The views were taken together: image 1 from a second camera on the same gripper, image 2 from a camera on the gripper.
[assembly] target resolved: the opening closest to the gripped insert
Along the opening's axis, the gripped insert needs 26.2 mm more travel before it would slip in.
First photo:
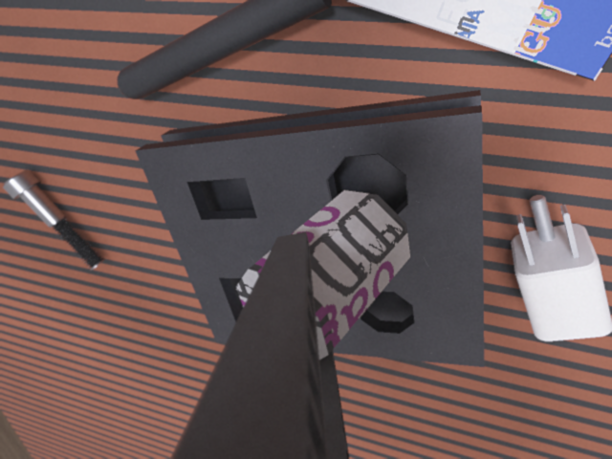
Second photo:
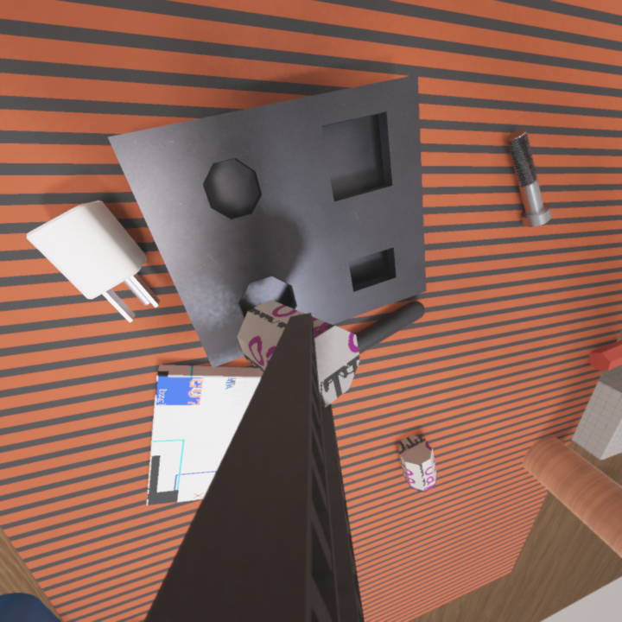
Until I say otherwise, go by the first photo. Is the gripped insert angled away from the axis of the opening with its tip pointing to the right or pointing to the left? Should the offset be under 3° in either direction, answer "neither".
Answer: right
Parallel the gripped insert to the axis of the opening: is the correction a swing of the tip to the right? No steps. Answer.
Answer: no
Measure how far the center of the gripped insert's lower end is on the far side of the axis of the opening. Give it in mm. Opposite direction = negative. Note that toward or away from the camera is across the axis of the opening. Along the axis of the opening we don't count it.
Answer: -2.7
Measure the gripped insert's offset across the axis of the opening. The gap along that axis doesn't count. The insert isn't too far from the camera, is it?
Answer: No, it isn't.
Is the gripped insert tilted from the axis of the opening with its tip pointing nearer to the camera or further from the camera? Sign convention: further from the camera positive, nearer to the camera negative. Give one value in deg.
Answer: -10
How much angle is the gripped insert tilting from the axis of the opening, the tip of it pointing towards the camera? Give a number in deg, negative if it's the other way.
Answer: 10
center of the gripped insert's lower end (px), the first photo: (367, 232)
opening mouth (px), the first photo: (367, 192)
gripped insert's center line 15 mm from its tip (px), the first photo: (337, 261)
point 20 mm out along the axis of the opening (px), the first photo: (354, 222)
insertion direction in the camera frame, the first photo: [0.31, -0.52, 0.80]
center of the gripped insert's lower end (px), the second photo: (268, 332)
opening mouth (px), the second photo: (268, 304)
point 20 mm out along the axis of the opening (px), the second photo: (277, 321)
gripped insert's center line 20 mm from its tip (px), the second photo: (296, 348)
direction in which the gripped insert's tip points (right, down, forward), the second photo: [-0.61, -0.23, 0.76]
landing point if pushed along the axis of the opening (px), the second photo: (258, 308)
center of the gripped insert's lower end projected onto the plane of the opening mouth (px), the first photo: (382, 190)
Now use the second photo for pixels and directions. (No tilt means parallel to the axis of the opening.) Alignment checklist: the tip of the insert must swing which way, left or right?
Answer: right
